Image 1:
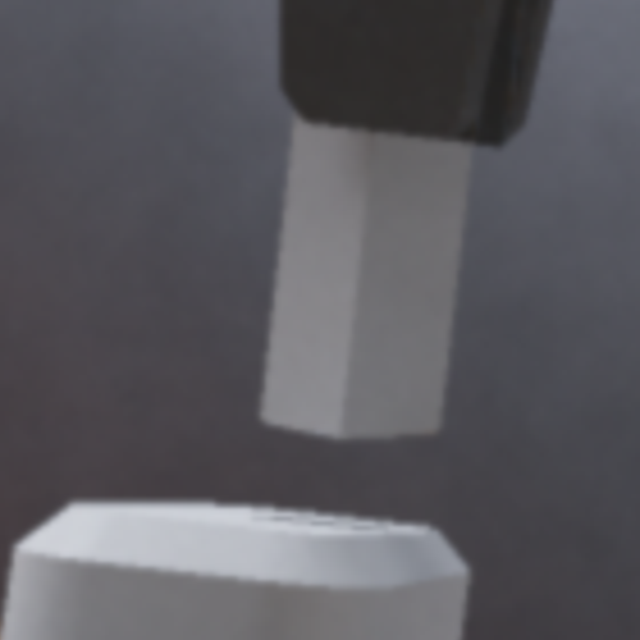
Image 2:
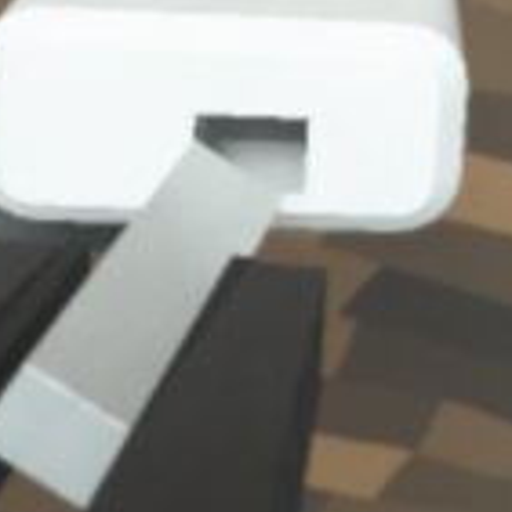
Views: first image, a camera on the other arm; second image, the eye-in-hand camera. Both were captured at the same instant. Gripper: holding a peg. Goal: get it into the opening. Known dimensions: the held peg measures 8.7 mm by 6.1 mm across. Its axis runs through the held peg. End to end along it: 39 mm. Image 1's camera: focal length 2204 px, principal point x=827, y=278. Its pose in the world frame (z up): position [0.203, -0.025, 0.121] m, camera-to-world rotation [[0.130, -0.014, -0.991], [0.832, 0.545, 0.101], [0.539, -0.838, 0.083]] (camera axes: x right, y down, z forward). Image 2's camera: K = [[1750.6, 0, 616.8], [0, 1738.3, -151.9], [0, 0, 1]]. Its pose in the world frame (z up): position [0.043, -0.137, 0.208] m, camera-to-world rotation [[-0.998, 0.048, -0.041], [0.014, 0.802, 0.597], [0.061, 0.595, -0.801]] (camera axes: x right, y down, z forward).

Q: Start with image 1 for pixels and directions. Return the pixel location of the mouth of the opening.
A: x=319, y=522
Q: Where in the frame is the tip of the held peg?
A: x=351, y=428
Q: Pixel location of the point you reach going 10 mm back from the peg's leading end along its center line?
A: x=370, y=259
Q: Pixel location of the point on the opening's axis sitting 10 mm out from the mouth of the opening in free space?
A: x=342, y=356
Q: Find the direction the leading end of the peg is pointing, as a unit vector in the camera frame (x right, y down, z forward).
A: [-0.12, 0.99, 0.04]
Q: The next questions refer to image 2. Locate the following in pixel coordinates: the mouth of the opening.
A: x=250, y=154
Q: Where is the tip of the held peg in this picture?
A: x=218, y=196
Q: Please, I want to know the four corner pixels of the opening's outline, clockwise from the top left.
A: x=193, y=112, x=309, y=117, x=305, y=195, x=190, y=191
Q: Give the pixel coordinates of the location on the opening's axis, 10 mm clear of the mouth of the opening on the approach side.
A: x=239, y=199
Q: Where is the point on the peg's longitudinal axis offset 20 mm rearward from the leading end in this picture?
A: x=149, y=303
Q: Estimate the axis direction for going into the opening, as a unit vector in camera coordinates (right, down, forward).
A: [-0.12, -0.18, 0.98]
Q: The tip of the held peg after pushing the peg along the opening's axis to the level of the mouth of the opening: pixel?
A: x=225, y=170
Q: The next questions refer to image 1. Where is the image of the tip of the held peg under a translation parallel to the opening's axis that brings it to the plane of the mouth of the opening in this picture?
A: x=338, y=526
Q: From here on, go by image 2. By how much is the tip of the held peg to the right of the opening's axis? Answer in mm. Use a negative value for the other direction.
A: -2
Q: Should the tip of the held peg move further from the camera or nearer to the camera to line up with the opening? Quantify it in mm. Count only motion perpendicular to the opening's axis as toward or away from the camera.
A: 2 mm nearer
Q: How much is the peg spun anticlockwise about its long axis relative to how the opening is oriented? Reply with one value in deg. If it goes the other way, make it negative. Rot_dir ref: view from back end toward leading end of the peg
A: -30
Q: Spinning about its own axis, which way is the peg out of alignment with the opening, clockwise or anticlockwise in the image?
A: It's out clockwise.
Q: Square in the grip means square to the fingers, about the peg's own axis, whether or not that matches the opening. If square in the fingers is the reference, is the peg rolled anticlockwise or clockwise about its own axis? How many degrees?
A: 30° clockwise
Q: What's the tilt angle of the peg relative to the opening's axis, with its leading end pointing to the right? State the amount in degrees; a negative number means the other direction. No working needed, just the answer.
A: +8
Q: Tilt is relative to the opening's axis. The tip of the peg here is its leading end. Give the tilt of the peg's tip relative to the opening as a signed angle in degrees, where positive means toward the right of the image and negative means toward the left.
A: +8°
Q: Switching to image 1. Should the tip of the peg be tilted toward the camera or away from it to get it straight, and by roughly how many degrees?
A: Toward the camera, 8°
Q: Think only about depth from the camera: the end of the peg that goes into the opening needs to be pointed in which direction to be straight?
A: Toward the camera
